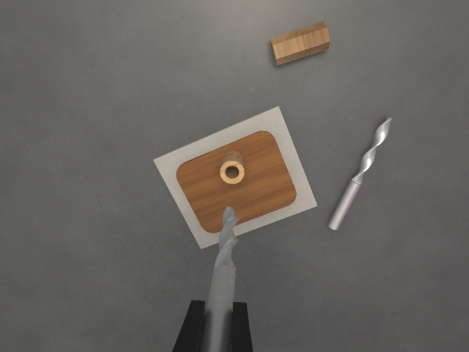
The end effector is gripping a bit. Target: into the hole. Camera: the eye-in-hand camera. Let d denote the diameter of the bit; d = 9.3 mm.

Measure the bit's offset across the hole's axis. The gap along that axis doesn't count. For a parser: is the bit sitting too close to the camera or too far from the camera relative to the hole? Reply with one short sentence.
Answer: It is too far from the camera.
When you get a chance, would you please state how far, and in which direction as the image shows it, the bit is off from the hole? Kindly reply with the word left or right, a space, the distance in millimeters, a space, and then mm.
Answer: right 2.3 mm
